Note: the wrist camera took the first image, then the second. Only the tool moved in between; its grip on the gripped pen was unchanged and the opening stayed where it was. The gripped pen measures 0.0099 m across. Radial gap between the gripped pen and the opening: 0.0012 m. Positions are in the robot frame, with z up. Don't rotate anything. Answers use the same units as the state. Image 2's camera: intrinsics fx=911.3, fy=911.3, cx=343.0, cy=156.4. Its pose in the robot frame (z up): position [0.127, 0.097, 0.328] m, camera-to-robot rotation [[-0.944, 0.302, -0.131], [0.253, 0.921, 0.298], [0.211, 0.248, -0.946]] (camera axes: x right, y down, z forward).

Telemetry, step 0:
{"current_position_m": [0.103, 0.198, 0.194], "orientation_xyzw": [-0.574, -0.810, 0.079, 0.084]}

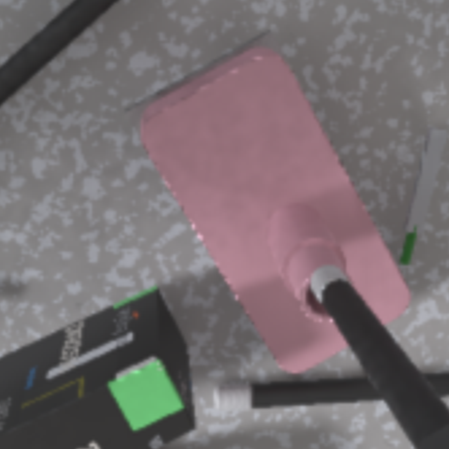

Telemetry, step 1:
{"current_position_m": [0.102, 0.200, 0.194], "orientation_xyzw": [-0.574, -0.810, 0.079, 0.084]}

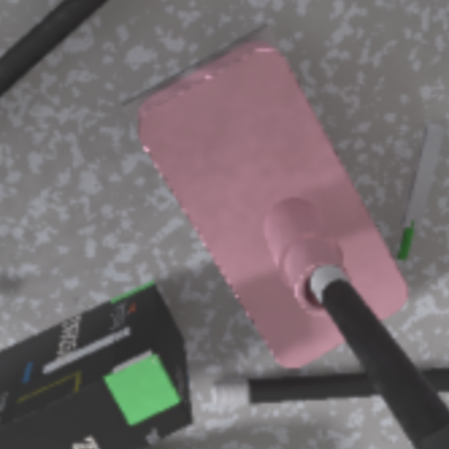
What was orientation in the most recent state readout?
[-0.574, -0.810, 0.079, 0.084]
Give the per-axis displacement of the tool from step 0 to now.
[-0.001, 0.002, 0.000]
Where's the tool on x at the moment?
0.102
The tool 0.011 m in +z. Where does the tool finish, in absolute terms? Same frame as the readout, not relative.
[0.102, 0.200, 0.205]
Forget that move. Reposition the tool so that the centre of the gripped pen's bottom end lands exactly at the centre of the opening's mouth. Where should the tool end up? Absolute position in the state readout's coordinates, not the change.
[0.103, 0.204, 0.191]
